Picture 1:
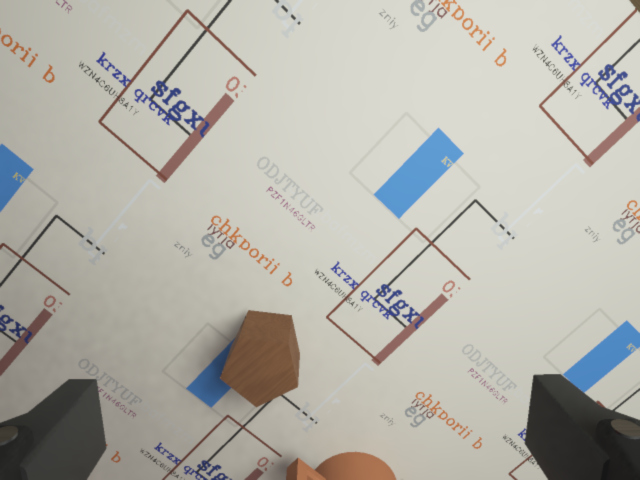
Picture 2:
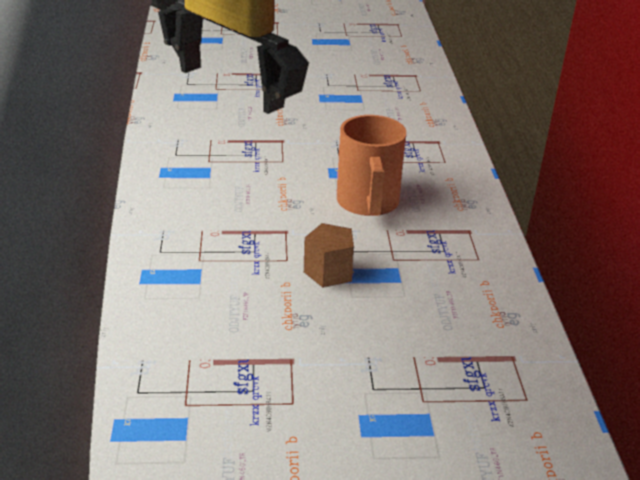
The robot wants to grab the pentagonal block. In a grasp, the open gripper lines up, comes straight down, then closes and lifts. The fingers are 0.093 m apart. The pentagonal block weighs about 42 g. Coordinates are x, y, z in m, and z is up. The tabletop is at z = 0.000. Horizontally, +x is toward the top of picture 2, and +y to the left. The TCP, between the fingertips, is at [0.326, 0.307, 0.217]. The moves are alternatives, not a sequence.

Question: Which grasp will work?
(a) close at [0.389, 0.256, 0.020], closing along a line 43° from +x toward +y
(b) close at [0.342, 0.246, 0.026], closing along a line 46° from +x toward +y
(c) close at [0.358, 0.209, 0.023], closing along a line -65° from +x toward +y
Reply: (c)

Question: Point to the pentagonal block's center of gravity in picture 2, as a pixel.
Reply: [330, 255]

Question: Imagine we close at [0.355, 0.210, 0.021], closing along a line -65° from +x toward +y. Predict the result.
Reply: It's held firmly, and lifts cleanly.

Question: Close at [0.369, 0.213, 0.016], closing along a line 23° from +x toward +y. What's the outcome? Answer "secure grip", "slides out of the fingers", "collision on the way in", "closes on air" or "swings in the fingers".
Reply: secure grip

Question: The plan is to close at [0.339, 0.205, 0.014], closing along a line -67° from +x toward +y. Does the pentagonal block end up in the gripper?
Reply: No

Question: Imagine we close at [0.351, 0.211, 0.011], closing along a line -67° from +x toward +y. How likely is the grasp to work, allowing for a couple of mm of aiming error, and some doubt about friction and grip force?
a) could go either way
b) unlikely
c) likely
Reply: c

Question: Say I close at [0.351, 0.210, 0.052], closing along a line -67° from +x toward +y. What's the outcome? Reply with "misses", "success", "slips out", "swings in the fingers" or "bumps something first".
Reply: misses
